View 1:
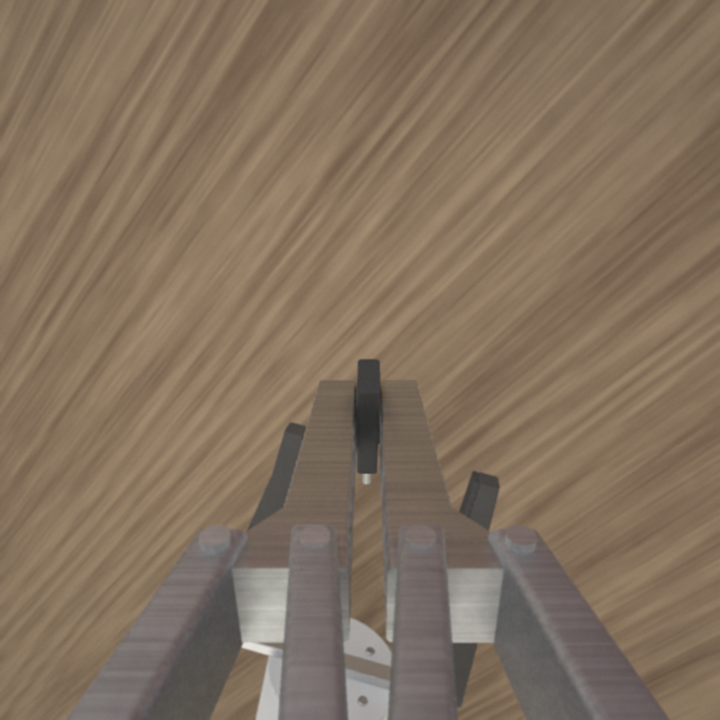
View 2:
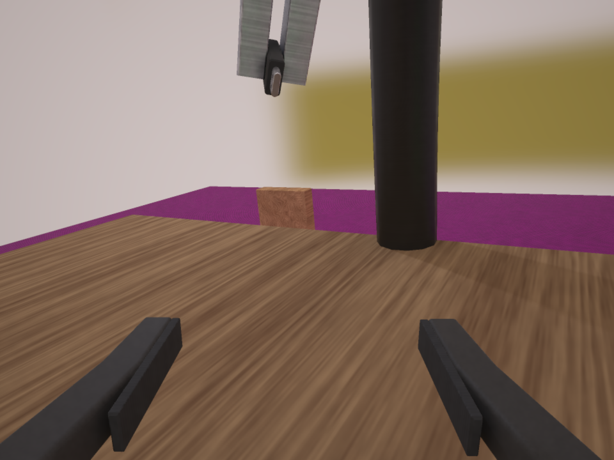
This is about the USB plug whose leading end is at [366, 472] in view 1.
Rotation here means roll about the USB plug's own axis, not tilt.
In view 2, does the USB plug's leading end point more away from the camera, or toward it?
toward
